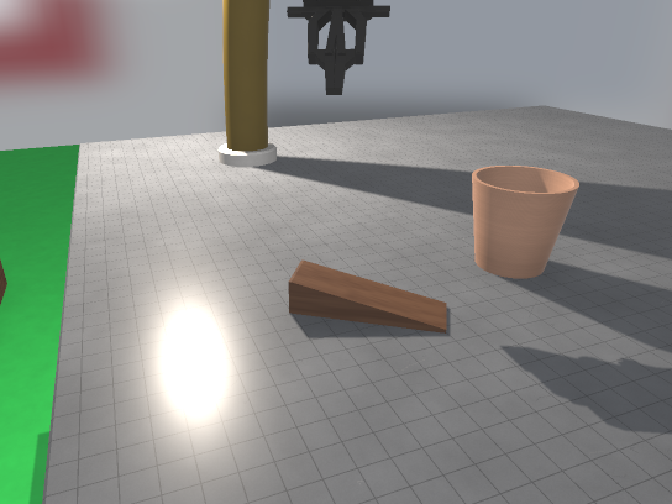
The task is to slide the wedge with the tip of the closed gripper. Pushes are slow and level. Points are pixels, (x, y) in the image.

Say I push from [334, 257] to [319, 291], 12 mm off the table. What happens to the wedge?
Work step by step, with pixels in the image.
In the image, it goes mostly down.
The center of mass is at [348, 296].
The push's line passes left of the center of mass.
Pushing down, left of the center of mass, turns it counterclockwise.
Answer: It slides, and turns counterclockwise by about 20° (seen from above).
